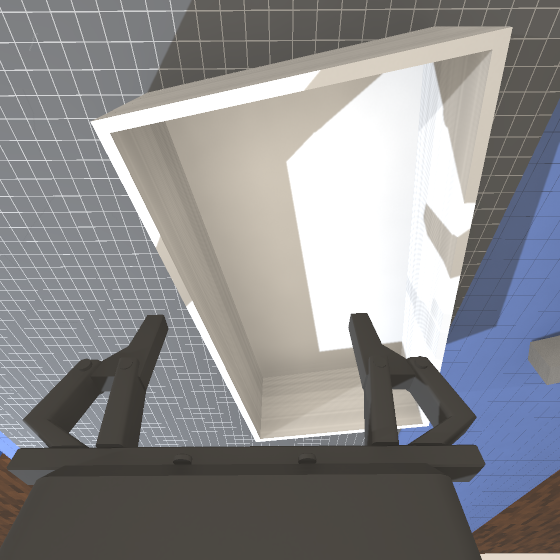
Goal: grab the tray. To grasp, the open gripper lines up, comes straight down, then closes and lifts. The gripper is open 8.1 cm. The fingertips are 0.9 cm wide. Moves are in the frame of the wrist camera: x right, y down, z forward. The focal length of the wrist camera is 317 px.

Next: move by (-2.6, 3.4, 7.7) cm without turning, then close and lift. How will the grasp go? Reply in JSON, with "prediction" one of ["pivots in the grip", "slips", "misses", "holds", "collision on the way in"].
{"prediction": "holds"}
